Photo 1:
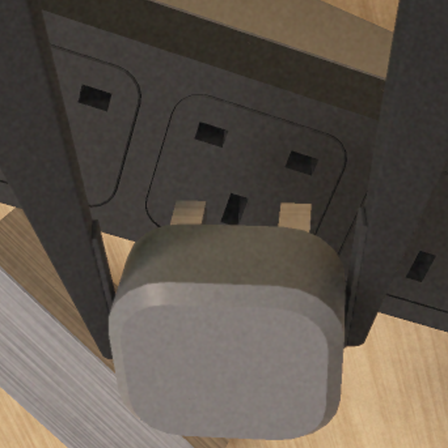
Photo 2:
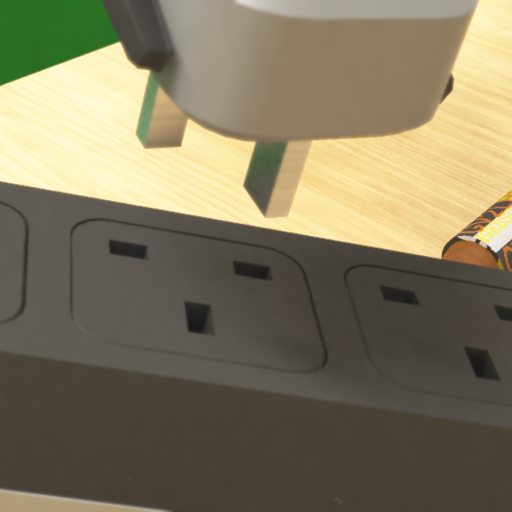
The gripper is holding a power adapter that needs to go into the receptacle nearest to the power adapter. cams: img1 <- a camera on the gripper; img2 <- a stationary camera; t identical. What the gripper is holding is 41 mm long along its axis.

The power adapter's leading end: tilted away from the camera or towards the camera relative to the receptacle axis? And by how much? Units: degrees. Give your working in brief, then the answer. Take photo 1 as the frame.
If it were straight, the power adapter would be seen about 32° from end-on
It's seen about 36° from end-on
Its rear end leans 36 - 32 = 4° away from the camera, so its leading end points towards the camera
Answer: Towards, 4 degrees
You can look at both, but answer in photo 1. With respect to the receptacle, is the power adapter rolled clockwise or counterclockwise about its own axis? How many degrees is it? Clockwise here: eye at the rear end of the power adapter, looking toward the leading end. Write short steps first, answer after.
Across its leading end, its midline runs from (180, 243) to (310, 247)
Matched to the receptacle, that would run from (182, 225) to (305, 264)
So it's rolled about 20° counterclockwise
Answer: Counterclockwise, 20 degrees
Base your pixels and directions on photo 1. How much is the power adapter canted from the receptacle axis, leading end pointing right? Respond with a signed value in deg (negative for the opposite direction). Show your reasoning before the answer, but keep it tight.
Leading end at (245, 245)
30 mm back along its center line: (231, 336)
If it were straight, that would be at (241, 327)
The difference has a component of 9.3 px left
At about 5.17 px/mm, that's 9.3 / 5.17 = 1.8 mm
Its rear end leans asin(1.8 / 30) = 3° that way, so its leading end points right
Answer: 3
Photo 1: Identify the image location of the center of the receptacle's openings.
(244, 184)
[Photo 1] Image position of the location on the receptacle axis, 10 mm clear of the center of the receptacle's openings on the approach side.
(242, 205)
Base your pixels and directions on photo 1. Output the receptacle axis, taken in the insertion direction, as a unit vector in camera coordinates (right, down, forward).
[0.03, -0.63, 0.78]
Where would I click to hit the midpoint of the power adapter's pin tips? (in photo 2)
(244, 174)
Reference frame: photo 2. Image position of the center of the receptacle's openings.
(195, 291)
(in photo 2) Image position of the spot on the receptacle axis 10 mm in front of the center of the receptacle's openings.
(211, 241)
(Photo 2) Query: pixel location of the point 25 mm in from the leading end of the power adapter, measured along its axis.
(285, 33)
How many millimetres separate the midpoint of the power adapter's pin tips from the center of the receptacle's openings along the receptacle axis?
24.0 mm
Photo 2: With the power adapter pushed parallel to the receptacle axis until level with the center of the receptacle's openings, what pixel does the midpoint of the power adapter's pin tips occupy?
(205, 299)
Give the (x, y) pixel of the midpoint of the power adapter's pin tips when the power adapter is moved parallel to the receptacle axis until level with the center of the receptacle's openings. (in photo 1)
(247, 192)
